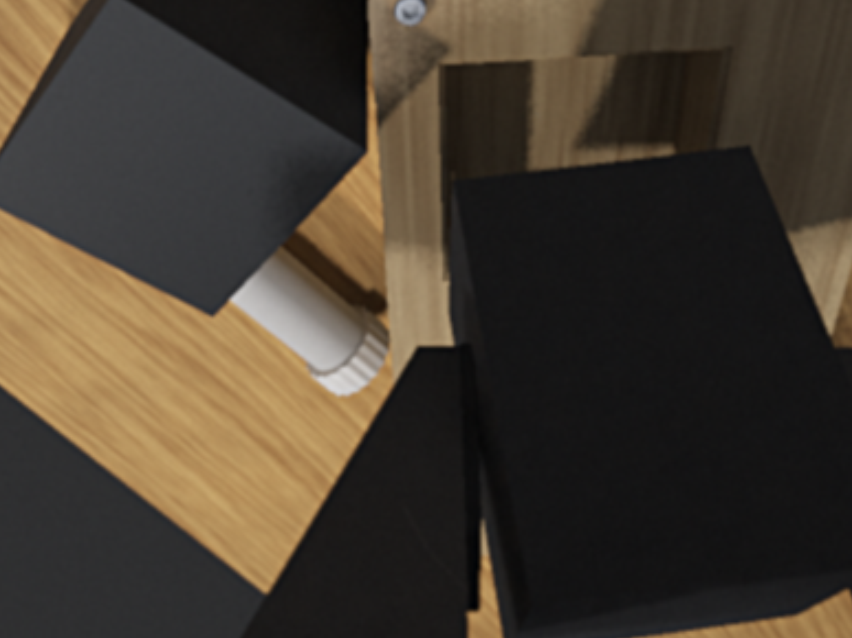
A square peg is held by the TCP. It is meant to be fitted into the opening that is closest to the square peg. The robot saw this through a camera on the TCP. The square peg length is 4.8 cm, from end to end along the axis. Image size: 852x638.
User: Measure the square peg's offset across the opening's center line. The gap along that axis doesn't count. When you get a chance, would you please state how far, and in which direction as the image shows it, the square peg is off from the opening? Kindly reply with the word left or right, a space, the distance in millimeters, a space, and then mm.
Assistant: left 1.9 mm
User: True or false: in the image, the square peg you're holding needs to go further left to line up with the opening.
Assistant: False
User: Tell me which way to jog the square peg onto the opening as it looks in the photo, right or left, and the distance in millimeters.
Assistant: Right, 1.9 millimeters
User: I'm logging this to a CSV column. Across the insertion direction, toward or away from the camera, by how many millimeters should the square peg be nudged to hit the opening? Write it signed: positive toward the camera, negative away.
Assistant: 2.1
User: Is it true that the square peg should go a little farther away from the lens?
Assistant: No
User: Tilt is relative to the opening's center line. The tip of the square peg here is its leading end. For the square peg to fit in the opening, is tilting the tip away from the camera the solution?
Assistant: Yes
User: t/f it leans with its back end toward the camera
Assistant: false
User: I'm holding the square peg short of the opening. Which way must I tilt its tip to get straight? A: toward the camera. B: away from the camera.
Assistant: B
